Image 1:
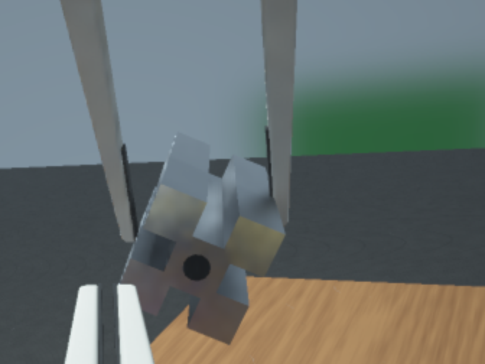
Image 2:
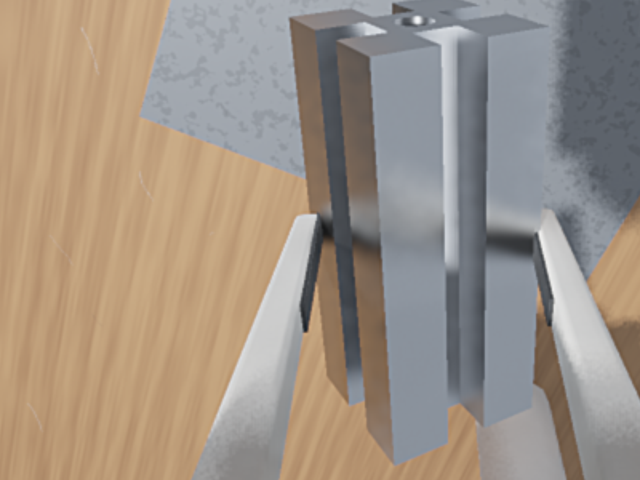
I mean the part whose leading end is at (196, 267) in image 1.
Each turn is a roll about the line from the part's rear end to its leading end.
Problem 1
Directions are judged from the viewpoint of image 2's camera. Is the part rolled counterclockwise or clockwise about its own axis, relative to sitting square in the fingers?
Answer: counterclockwise
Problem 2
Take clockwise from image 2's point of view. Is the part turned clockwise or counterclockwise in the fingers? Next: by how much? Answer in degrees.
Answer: 29.0° counterclockwise
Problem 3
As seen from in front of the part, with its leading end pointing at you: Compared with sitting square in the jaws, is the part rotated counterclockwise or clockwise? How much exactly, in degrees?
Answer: 29.0° clockwise
